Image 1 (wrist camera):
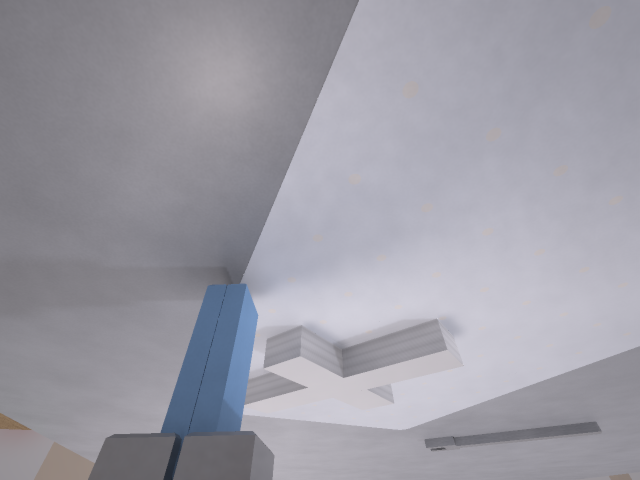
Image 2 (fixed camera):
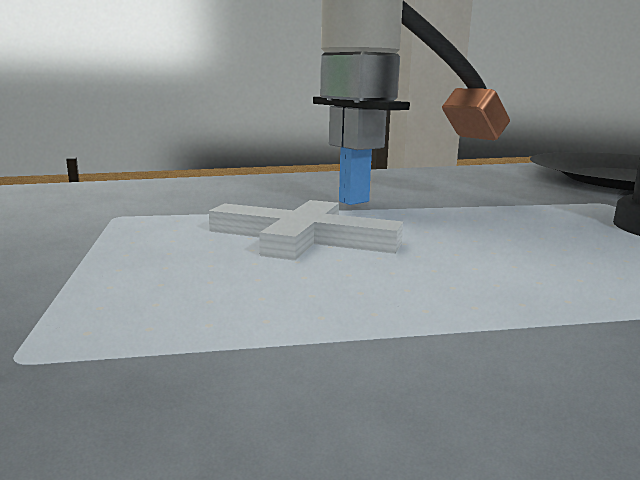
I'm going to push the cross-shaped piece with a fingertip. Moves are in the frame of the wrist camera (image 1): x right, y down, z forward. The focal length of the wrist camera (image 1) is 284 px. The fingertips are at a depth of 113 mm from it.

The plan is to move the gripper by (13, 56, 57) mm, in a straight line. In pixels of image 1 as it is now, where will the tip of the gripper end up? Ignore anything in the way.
(285, 373)

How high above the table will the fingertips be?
7 mm

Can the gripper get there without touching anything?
No.
